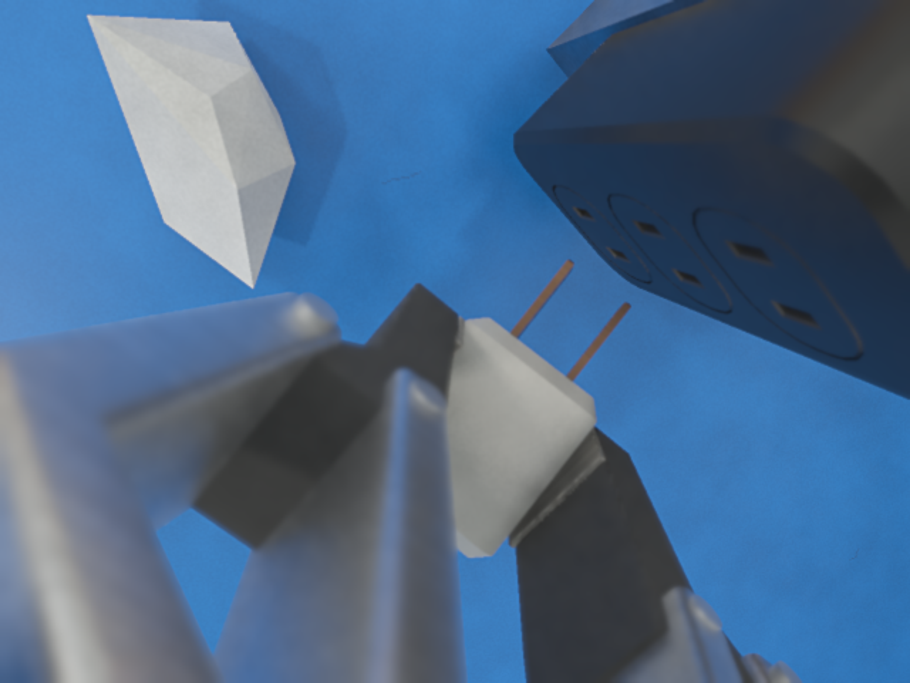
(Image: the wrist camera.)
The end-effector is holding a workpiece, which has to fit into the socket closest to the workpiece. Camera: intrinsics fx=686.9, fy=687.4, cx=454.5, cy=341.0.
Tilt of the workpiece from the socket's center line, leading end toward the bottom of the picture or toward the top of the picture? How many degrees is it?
Up, 7 degrees
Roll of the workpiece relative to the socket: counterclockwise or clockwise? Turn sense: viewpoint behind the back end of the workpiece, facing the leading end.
Counterclockwise
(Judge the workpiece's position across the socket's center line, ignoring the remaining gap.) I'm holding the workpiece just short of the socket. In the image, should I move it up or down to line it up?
down
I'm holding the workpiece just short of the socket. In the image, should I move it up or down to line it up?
down
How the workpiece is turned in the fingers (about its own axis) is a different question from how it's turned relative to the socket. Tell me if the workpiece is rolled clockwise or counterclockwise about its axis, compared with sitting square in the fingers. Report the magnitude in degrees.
Counterclockwise, 18 degrees
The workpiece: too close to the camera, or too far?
Too far
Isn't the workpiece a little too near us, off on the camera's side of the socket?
No
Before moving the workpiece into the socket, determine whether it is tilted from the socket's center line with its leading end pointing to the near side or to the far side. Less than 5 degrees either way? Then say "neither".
neither
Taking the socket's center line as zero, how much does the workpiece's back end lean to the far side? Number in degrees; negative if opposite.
-4
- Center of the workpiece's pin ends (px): (598, 285)
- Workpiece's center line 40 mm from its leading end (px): (463, 456)
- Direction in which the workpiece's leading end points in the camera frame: [0.62, -0.78, 0.04]
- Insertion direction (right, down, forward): [0.71, -0.71, -0.04]
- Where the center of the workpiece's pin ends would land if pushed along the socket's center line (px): (646, 237)
